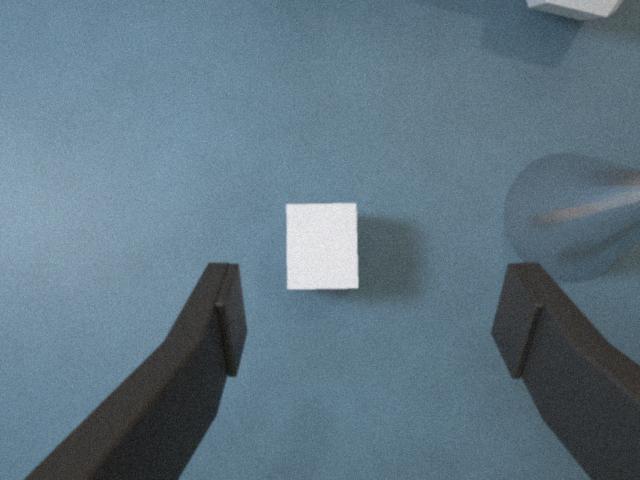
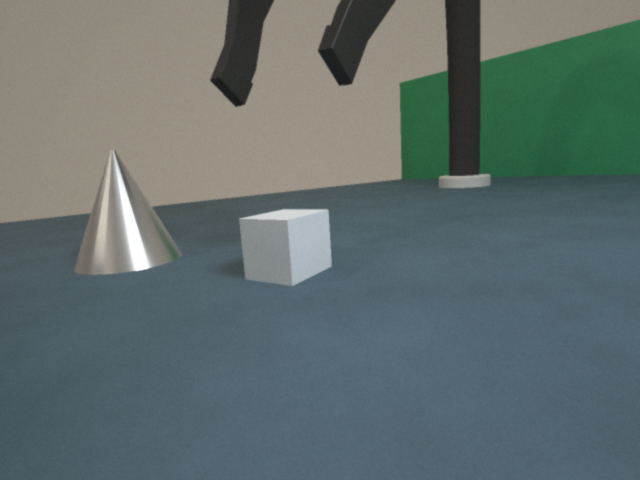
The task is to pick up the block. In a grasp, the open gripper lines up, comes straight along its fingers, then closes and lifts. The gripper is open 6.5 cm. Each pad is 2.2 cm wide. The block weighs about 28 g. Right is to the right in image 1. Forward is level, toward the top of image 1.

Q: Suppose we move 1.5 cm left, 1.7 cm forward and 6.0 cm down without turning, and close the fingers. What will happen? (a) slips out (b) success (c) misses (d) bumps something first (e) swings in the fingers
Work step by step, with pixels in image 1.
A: Open fingertips: (237, 247) and (400, 247)
Their height above the table: 3.8 cm
Way in: clear.
Between the pads: nothing. They close 0.1 cm short of it.
Answer: c

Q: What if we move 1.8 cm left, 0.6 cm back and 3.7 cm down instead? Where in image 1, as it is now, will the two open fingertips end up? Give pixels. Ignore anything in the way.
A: (213, 309) and (403, 310)
